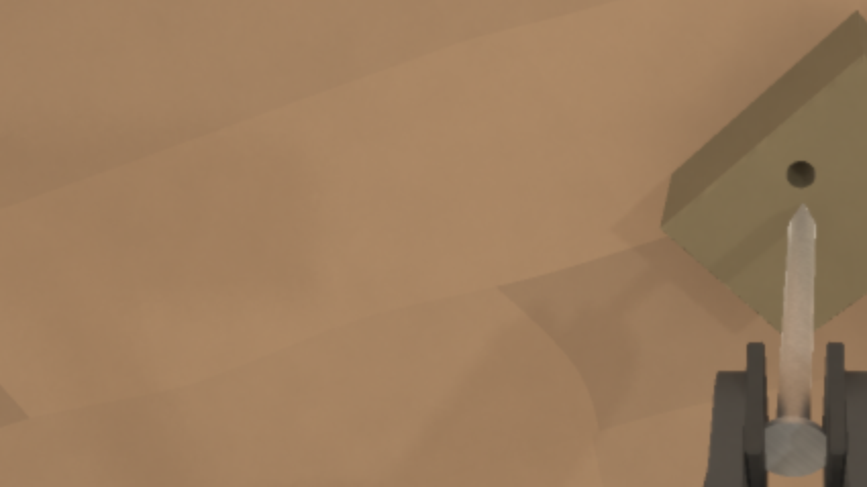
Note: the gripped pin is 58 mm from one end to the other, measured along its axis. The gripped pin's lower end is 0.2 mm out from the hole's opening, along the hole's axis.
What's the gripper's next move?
Move the gripped pin 5.7 mm to the near side. Then push it straight in.
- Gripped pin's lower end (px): (803, 205)
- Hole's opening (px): (801, 174)
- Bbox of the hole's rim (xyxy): [786, 160, 816, 188]
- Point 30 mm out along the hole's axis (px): (801, 274)
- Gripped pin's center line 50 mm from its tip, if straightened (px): (805, 396)
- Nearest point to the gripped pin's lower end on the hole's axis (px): (801, 175)
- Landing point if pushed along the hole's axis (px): (803, 204)
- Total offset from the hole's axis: 5.7 mm
